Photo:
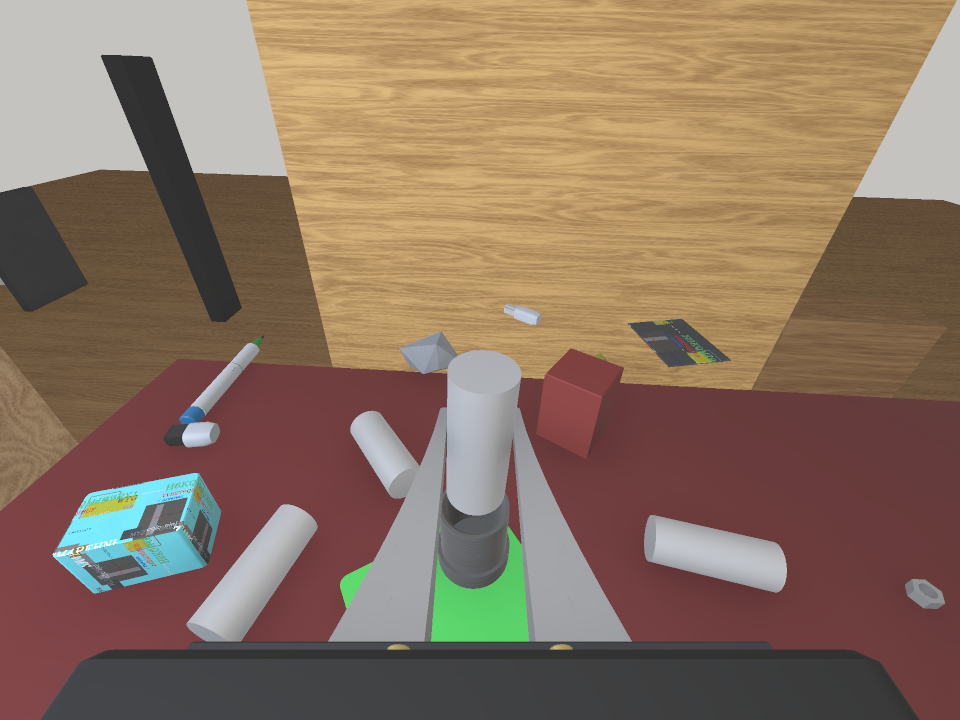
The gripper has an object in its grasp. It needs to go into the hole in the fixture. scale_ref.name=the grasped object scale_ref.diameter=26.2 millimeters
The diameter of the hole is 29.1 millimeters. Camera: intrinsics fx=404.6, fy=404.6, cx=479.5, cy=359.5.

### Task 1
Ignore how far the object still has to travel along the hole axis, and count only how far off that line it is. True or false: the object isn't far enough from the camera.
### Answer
True

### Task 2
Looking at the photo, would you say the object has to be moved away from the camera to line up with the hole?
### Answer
Yes

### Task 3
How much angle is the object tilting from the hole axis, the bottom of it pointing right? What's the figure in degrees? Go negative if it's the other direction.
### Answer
-2

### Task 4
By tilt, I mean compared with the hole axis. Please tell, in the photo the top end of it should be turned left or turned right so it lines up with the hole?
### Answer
left

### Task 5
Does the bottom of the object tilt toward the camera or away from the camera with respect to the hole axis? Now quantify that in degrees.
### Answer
0°

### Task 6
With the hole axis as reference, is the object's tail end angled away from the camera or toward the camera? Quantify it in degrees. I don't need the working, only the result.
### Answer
0°
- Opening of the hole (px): (474, 505)
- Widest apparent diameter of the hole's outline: 56 px
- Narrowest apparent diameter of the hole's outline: 49 px
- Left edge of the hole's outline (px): (446, 504)
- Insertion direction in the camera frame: [-0.02, 0.82, 0.58]
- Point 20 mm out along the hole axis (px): (474, 480)
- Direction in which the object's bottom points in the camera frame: [-0.05, 0.82, 0.57]
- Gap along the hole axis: 28.6 mm
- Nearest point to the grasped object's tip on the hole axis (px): (475, 468)
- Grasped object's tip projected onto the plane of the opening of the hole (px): (474, 526)
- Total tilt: 2°
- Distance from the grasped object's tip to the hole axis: 11.9 mm
